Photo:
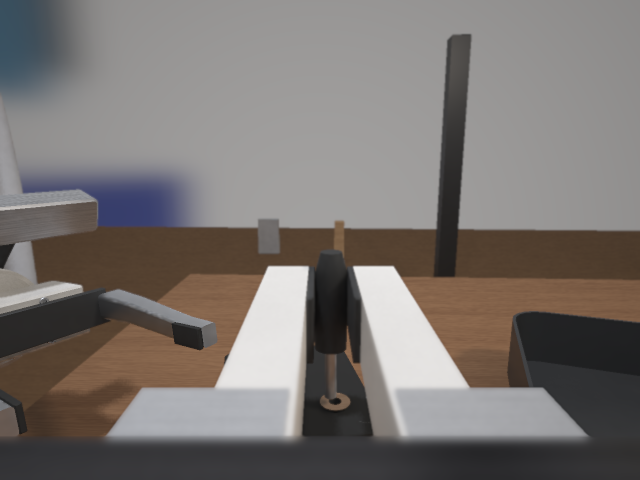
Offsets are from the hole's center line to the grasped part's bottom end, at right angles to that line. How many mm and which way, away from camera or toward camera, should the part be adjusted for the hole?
1.7 mm away from the camera.

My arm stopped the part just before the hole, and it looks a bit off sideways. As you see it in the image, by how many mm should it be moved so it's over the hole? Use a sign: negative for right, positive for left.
-1.6 mm

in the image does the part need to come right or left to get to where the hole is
right
